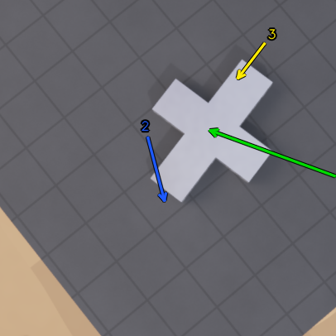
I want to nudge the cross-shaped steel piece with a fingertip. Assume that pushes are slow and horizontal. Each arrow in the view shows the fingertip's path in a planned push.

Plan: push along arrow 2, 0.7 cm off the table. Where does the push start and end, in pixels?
From [147, 137] to [164, 200]

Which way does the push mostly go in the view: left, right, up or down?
down

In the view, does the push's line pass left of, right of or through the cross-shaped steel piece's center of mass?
Left of it

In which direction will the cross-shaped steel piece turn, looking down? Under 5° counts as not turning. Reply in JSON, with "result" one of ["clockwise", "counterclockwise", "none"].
{"result": "counterclockwise"}
